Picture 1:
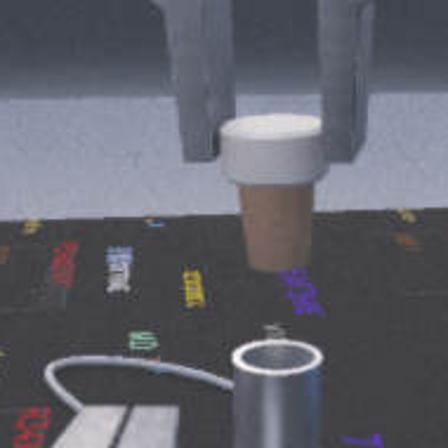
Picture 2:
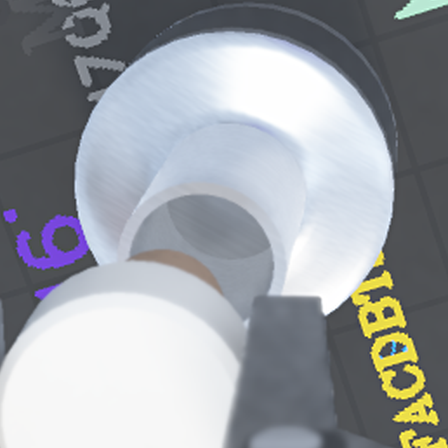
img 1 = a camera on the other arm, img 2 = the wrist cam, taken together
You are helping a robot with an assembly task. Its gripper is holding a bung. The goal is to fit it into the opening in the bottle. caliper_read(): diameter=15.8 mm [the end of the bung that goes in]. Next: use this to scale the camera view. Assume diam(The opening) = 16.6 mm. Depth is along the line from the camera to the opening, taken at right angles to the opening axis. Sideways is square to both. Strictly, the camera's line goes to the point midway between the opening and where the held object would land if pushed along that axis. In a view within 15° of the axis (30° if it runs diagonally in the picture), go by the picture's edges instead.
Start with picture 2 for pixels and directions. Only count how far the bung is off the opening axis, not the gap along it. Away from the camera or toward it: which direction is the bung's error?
Toward the camera.

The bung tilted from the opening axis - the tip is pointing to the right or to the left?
left

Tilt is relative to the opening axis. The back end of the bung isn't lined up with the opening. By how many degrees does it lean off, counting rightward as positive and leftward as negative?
+2°

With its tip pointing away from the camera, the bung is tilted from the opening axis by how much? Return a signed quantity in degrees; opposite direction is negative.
1

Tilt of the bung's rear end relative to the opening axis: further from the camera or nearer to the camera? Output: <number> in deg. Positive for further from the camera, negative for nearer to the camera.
-1
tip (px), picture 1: [279, 262]
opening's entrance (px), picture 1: [277, 356]
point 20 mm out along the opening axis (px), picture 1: [277, 268]
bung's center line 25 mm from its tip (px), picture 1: [275, 145]
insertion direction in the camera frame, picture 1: [-0.01, 0.95, 0.32]
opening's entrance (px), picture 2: [201, 264]
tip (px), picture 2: [163, 308]
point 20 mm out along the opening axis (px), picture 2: [176, 323]
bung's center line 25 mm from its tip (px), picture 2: [128, 401]
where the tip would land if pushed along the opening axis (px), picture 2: [192, 244]
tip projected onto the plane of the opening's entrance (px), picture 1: [279, 360]

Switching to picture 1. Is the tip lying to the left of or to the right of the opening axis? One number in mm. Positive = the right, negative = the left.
0.5
